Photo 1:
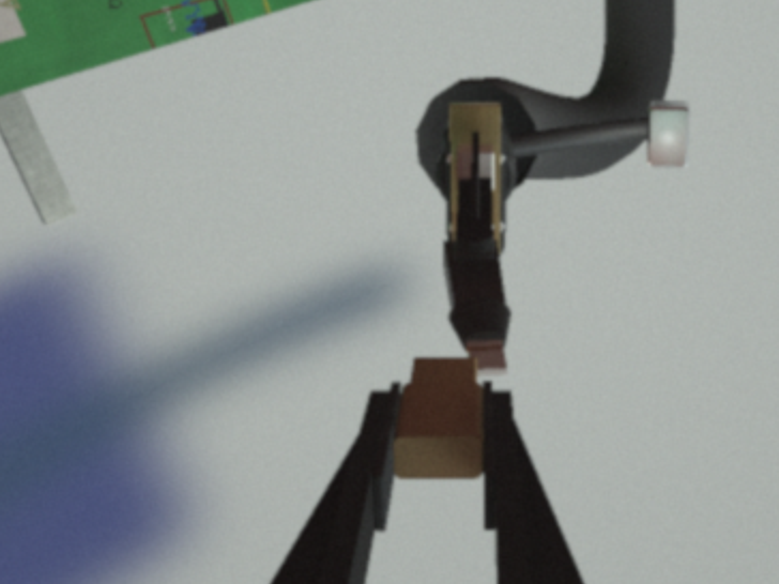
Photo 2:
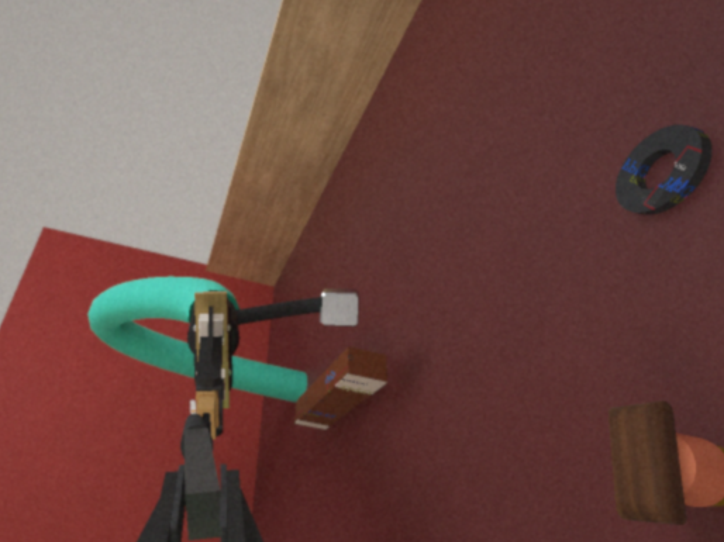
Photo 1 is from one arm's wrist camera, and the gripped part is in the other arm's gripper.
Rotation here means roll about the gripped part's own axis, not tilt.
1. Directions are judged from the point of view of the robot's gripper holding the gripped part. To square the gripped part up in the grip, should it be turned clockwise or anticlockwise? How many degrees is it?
0 degrees
